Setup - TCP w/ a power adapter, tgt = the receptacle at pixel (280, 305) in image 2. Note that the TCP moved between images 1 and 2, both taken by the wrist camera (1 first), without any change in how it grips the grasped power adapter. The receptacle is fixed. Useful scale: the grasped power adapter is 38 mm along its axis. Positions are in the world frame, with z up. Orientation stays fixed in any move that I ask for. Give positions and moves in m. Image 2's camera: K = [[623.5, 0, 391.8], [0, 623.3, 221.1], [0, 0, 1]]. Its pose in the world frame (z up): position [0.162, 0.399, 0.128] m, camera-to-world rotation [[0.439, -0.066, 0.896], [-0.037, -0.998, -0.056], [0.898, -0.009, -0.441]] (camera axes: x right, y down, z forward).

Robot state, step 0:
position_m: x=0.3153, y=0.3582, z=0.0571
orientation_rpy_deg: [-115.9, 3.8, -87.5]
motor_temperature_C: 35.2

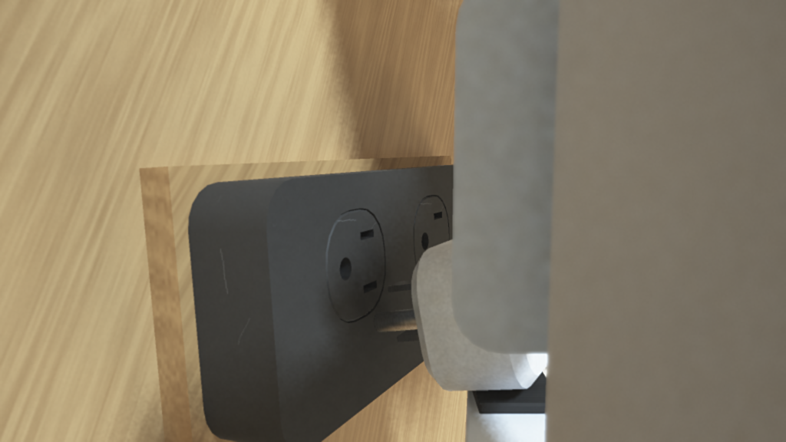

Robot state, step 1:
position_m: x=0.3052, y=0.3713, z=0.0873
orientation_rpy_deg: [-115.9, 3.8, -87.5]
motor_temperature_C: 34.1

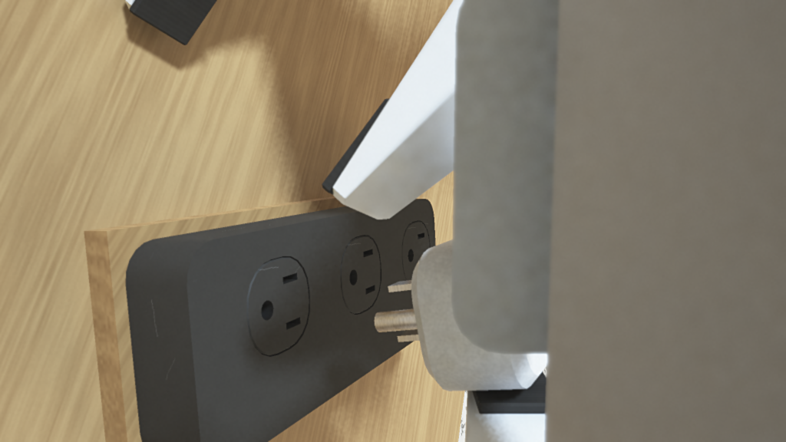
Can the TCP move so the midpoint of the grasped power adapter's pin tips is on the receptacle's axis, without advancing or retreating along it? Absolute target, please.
x=0.3054, y=0.3724, z=0.0873

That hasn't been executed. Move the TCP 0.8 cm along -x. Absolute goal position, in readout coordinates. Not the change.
x=0.2972, y=0.3713, z=0.0873
